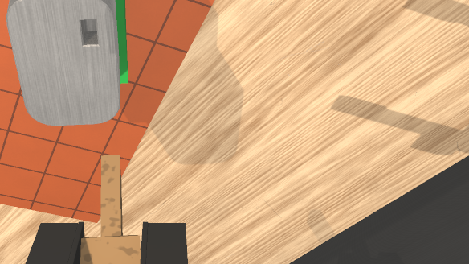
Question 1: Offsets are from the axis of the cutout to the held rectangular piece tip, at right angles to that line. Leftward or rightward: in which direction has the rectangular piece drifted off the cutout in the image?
Rightward
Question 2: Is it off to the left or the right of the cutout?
right
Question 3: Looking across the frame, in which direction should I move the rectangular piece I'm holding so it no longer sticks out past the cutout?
To the left.
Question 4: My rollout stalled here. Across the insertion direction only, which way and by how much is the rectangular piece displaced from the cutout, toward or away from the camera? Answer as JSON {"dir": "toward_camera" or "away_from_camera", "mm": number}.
{"dir": "toward_camera", "mm": 1.8}
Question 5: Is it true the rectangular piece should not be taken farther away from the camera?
No
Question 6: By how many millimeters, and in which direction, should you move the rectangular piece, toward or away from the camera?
1.8 mm away from the camera
